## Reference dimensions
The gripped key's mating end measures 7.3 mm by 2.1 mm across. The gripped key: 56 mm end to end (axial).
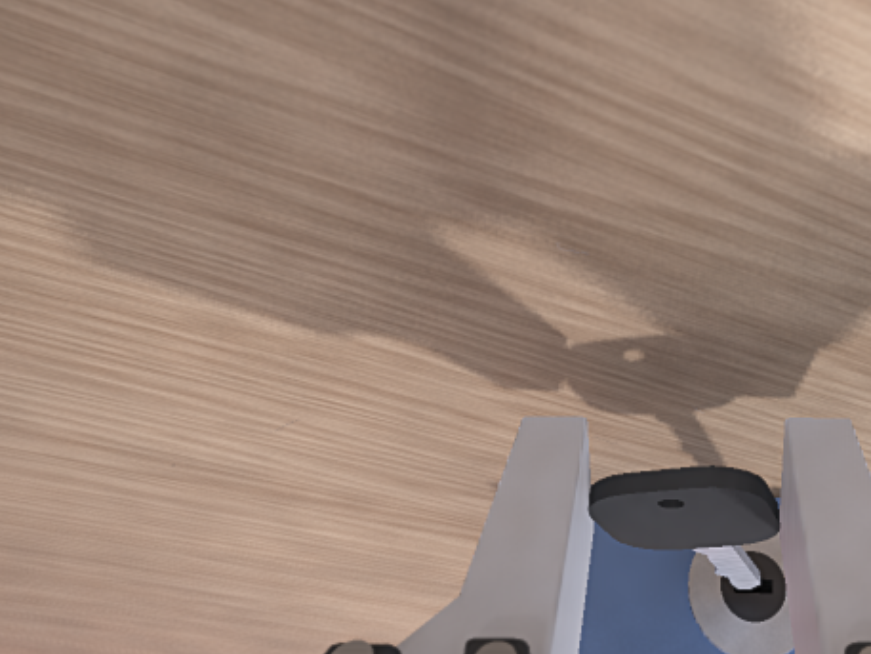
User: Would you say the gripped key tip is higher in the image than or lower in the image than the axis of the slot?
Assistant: lower
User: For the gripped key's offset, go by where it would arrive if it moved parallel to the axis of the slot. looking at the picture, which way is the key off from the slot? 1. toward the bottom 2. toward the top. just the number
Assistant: 1
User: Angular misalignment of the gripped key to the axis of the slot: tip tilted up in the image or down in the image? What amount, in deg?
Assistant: 0°
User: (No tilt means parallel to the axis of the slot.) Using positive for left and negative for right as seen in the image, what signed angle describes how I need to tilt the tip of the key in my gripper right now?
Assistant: 15°
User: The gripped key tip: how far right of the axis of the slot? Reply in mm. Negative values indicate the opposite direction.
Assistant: -2.3
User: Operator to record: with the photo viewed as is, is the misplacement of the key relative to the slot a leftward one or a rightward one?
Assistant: Leftward
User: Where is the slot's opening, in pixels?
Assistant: (753, 585)
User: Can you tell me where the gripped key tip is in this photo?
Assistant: (744, 583)
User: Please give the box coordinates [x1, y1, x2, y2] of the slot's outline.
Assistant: [733, 578, 773, 594]
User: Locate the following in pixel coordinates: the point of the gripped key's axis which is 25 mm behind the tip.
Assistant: (713, 544)
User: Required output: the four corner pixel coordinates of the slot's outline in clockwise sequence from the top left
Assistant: (733, 578), (772, 579), (773, 594), (733, 592)
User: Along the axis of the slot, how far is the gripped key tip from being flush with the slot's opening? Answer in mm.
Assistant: Unclear when looking along the axis: roughly 0 to 13 mm. A look from the side would help.
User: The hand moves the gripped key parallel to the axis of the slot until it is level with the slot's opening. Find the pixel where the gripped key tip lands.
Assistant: (742, 594)
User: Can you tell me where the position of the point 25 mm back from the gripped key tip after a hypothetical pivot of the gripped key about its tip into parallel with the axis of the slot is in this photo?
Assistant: (752, 544)
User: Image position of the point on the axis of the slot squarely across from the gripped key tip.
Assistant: (755, 574)
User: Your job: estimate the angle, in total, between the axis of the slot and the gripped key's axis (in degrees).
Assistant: 15
